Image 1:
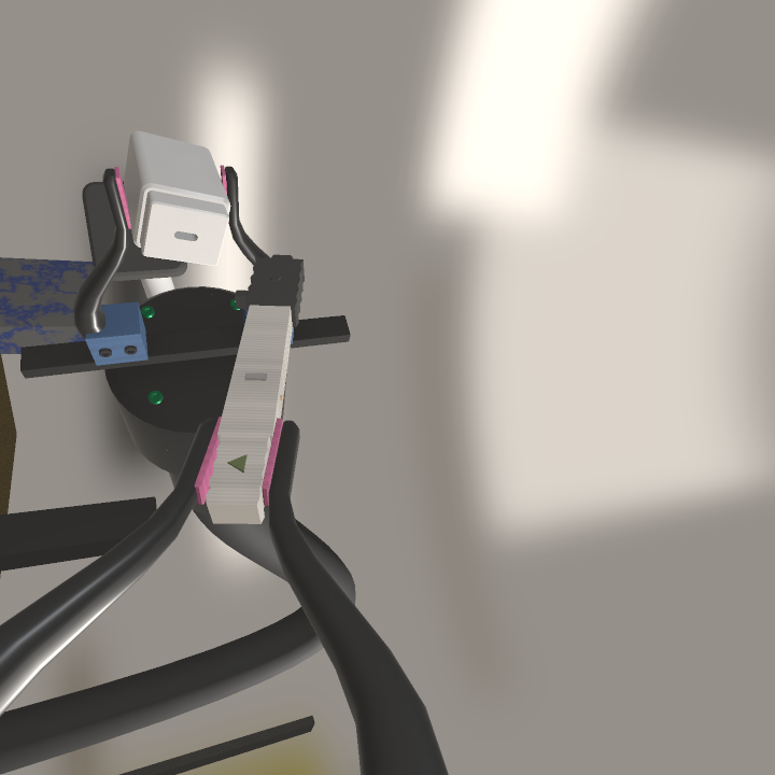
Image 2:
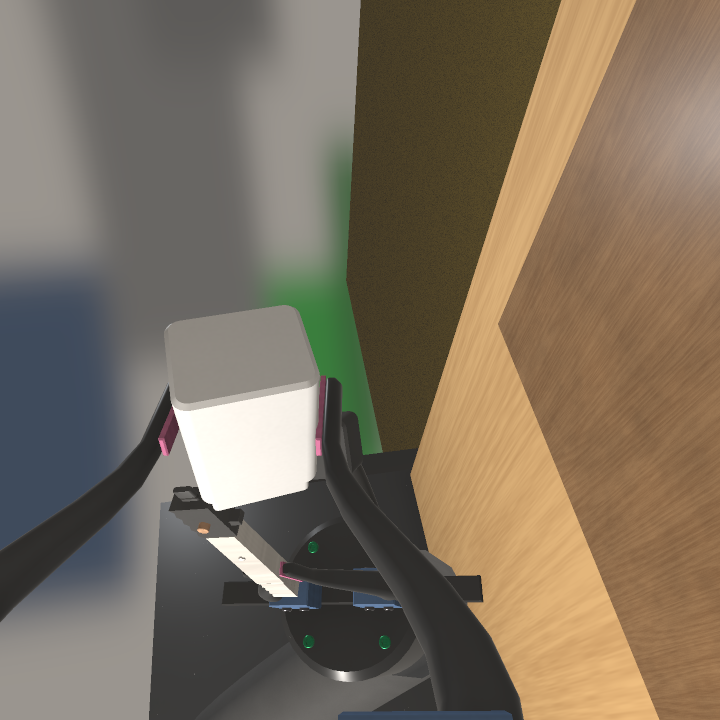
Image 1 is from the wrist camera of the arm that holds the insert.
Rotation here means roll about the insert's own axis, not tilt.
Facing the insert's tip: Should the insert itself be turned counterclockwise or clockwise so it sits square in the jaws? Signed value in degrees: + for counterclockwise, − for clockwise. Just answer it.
0.0

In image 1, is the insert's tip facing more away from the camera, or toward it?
away

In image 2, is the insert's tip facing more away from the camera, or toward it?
toward
